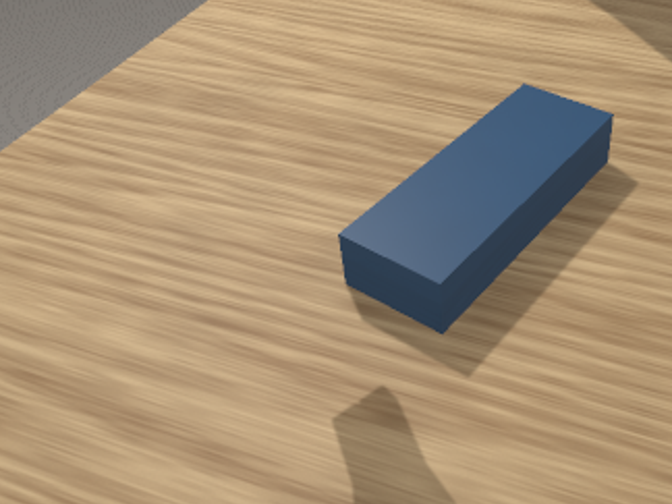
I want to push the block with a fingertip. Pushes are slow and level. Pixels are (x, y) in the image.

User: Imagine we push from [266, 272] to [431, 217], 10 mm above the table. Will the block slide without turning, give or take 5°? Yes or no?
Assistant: No
